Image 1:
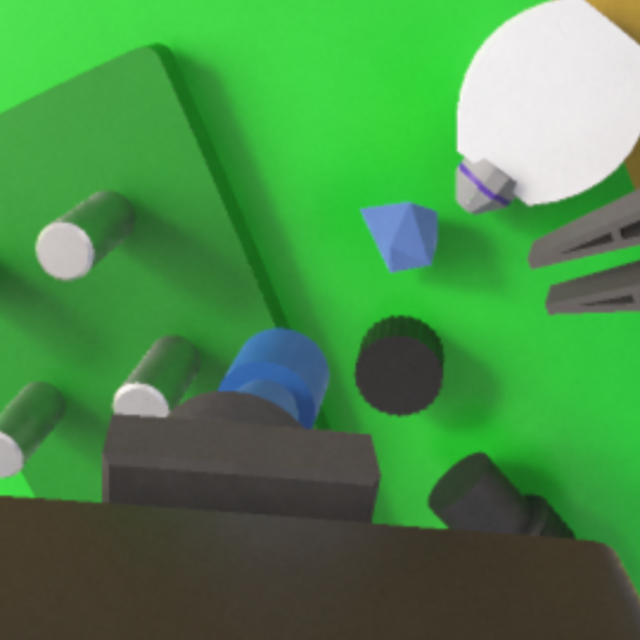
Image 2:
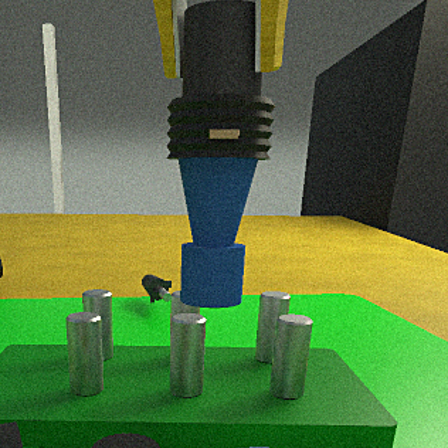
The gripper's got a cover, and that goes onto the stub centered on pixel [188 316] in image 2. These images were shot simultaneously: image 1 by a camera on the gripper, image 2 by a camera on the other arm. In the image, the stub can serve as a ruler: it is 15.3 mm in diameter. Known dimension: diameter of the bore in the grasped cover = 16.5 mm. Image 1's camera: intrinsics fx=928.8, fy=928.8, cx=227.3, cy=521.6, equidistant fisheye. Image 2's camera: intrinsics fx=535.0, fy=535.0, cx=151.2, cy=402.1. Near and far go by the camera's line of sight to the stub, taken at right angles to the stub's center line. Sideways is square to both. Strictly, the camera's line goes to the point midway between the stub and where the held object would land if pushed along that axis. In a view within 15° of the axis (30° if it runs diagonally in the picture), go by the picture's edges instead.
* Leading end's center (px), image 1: (282, 371)
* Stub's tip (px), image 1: (139, 411)
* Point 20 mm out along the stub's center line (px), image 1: (114, 448)
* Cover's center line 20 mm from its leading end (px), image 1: (263, 411)
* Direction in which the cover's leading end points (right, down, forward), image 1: [0.24, -0.54, 0.80]
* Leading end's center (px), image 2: (210, 301)
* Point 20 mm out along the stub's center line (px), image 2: (189, 270)
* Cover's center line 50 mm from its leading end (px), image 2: (219, 138)
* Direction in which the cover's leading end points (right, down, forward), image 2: [-0.01, 0.92, 0.39]
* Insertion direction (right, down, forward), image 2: [0.00, 0.91, 0.41]
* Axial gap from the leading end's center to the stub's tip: 17.6 mm
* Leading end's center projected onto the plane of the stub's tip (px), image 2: (208, 350)
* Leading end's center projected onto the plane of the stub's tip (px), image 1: (295, 341)
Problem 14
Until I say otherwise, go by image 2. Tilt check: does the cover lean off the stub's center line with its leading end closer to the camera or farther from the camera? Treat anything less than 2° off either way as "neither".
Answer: neither
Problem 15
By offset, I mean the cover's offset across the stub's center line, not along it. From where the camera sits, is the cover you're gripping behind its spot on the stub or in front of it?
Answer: In front
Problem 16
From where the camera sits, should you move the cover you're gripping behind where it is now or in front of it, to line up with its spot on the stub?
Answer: Behind
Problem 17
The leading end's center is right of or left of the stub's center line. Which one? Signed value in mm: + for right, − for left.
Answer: +8.2
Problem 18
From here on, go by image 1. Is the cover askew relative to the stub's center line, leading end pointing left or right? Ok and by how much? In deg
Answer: Right, 1°
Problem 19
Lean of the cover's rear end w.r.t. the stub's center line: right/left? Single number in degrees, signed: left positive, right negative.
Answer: +1
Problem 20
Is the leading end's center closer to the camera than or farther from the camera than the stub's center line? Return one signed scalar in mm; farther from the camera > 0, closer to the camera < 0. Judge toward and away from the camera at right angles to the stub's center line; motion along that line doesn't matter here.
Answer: -38.6
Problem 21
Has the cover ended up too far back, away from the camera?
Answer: No
